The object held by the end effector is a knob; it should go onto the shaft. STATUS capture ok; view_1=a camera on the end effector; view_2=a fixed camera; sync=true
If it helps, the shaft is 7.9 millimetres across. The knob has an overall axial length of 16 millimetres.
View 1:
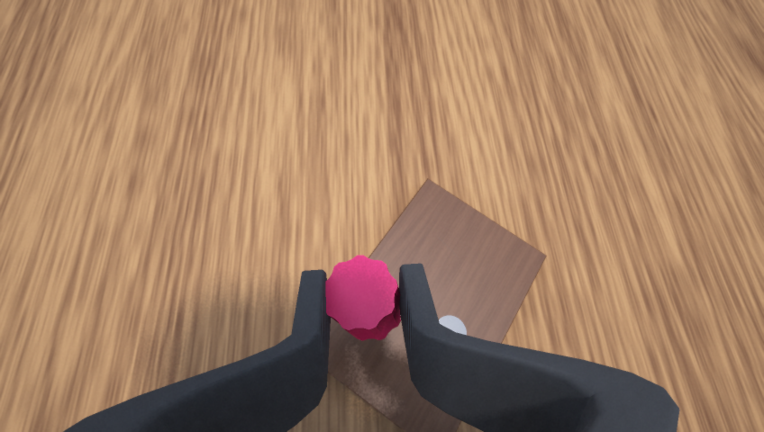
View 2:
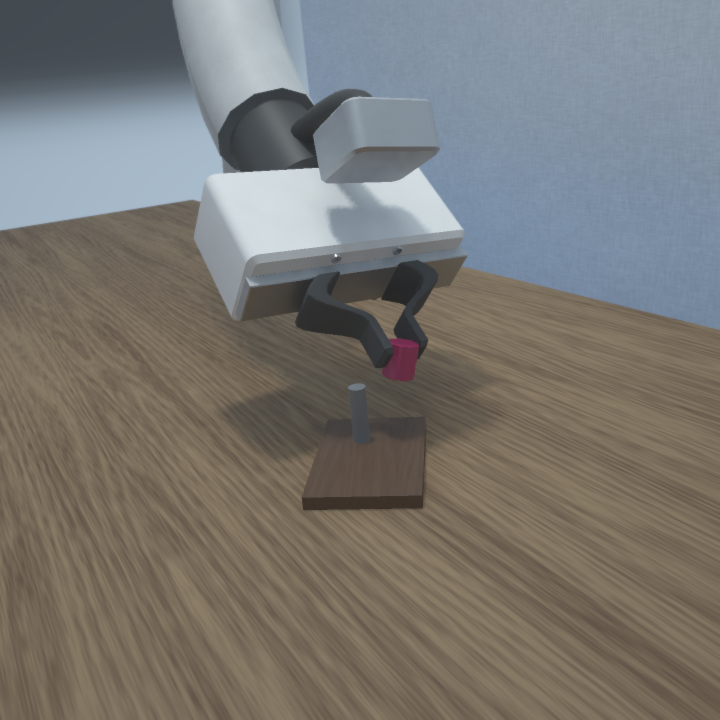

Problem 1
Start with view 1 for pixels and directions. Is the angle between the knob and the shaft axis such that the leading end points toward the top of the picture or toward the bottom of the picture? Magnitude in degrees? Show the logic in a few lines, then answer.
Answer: Leading end at (371, 308)
10 mm back along its center line: (364, 298)
If it were straight, that would be at (375, 300)
The difference has a component of 1.6 px toward the top of the picture
At about 4.81 px/mm, that's 1.6 / 4.81 = 0.3 mm
Its back end leans asin(0.3 / 10) = 2° that way, so its leading end points toward the bottom of the picture
=> down, 2°
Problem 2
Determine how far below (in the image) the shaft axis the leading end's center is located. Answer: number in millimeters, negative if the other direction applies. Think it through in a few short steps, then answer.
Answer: Leading end at (371, 308), shaft at (450, 332)
Gap along the axis ≈ 1.8 mm
Pushed straight on, it lands at (370, 309)
Its miss has a component of 21.7 px toward the top of the picture
Scale that way ≈ 4.33 px/mm
Offset = 21.7 / 4.33 = 5.0 mm
=> -5.0
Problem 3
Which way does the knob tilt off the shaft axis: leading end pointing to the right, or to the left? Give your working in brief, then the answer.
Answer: Leading end at (371, 308)
10 mm back along its center line: (364, 298)
If it were straight, that would be at (375, 300)
The difference has a component of 10.9 px to the left
At about 4.77 px/mm, that's 10.9 / 4.77 = 2.3 mm
Its back end leans asin(2.3 / 10) = 13° that way, so its leading end points to the right
=> right
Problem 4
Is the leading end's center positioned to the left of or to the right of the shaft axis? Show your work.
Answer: Leading end at (371, 308), shaft at (450, 332)
Gap along the axis ≈ 1.8 mm
Pushed straight on, it lands at (370, 309)
Its miss has a component of 79.1 px to the left
Scale that way ≈ 4.16 px/mm
Offset = 79.1 / 4.16 = 19.0 mm
=> left
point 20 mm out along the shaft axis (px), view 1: (479, 320)
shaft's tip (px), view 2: (356, 386)
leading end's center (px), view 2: (397, 376)
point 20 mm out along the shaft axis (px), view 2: (352, 345)
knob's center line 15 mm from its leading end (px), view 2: (402, 344)
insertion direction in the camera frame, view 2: [0.09, 0.93, 0.36]
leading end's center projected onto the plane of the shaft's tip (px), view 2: (398, 379)
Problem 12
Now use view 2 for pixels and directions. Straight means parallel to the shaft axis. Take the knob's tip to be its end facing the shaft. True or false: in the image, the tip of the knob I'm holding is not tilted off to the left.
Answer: False
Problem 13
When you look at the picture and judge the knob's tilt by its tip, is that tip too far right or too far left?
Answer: The tip is too far left.
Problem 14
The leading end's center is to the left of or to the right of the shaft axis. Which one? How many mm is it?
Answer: right, 19.2 mm
